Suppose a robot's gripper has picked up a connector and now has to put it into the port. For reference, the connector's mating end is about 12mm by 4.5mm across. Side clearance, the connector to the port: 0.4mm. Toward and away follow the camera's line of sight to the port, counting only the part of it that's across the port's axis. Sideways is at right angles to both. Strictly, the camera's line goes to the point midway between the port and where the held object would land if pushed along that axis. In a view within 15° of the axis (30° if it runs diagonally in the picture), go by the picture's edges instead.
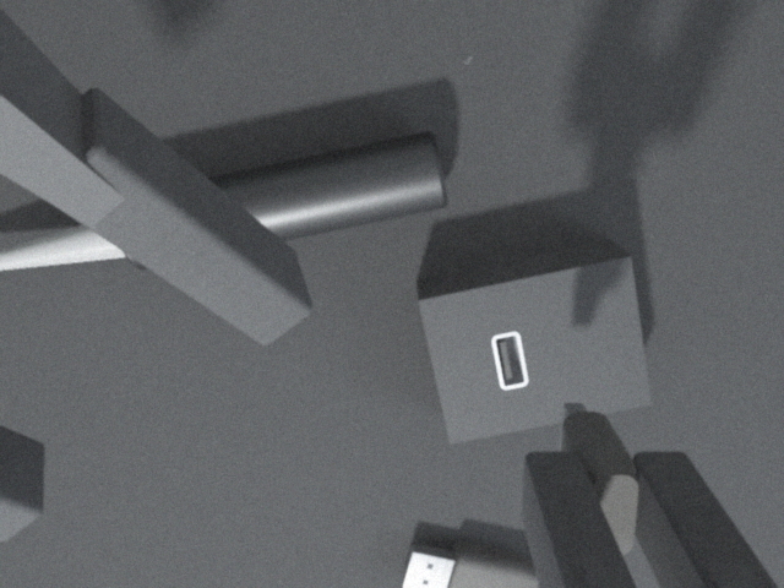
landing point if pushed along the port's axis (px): [550, 384]
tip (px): [571, 429]

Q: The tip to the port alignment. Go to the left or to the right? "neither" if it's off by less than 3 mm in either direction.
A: left

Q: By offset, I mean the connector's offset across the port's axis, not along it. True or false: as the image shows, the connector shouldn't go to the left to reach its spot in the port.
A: False
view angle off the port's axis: 23°
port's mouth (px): [510, 361]

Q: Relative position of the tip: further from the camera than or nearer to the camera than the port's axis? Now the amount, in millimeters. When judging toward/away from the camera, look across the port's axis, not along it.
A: 10 mm further

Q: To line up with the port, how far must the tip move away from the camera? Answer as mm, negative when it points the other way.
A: -10
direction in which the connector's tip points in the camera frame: [0.01, -0.25, 0.97]
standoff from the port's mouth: 23 mm

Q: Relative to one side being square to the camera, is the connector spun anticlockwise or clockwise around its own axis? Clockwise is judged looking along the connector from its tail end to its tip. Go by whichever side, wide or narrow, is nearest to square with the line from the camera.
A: clockwise

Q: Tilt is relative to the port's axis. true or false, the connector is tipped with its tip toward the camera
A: false

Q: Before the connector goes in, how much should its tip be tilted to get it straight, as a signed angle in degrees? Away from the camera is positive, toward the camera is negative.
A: -2°
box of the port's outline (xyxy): [494, 334, 525, 387]

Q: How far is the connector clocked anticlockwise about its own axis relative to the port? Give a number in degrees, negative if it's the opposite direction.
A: -12
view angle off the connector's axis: 27°
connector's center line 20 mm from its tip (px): [592, 473]
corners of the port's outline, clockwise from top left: [494, 338], [516, 334], [525, 383], [503, 387]
